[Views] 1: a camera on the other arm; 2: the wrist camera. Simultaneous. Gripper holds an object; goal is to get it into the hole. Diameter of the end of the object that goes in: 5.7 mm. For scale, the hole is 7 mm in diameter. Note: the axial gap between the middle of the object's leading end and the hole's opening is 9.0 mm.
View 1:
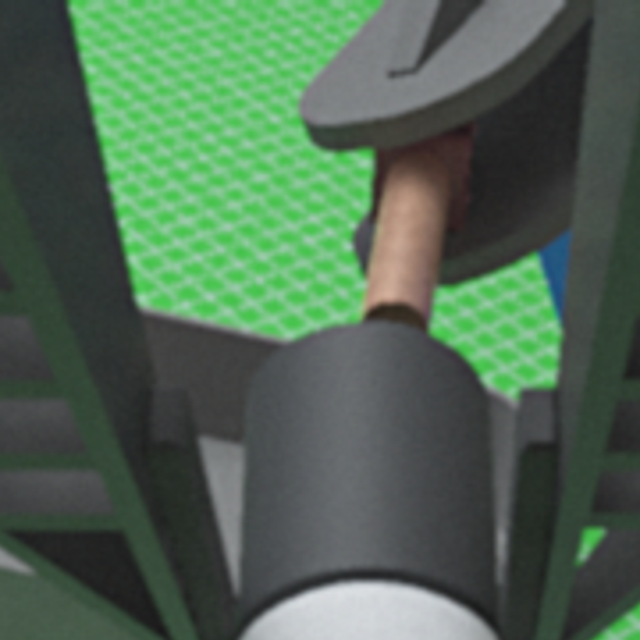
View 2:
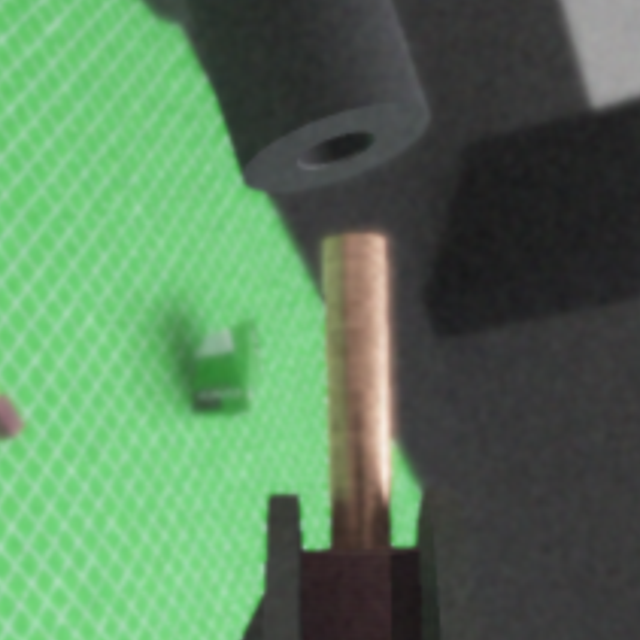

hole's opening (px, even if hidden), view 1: [368, 414]
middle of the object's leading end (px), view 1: [394, 334]
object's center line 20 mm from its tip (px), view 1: [412, 222]
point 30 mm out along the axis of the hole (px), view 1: [367, 149]
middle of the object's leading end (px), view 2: [354, 241]
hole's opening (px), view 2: [336, 151]
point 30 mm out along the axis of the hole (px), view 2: [436, 458]
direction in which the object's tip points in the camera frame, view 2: [-0.02, -1.00, 0.03]
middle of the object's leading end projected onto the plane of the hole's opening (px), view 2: [323, 148]
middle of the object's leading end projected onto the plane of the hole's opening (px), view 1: [395, 419]

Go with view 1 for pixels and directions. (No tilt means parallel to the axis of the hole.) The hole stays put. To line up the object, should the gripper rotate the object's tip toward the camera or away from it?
Rotate the tip 16° away from the camera.

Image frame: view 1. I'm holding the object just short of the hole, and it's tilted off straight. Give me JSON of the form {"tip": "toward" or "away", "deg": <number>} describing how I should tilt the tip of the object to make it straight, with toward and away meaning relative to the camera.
{"tip": "away", "deg": 16}

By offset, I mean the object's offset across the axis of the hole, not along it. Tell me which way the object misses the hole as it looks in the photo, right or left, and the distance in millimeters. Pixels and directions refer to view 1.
Right, 2.0 millimeters

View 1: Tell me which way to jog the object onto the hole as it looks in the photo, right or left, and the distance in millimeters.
Left, 2.0 millimeters

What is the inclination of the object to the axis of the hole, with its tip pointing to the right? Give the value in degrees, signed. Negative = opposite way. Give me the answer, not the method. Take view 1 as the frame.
-5

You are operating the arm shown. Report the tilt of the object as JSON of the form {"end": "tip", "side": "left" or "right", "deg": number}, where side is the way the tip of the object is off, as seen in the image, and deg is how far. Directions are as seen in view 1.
{"end": "tip", "side": "left", "deg": 5}

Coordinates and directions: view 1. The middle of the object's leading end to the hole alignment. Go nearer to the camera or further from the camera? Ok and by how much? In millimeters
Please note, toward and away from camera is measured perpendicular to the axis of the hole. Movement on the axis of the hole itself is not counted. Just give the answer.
0.5 mm nearer
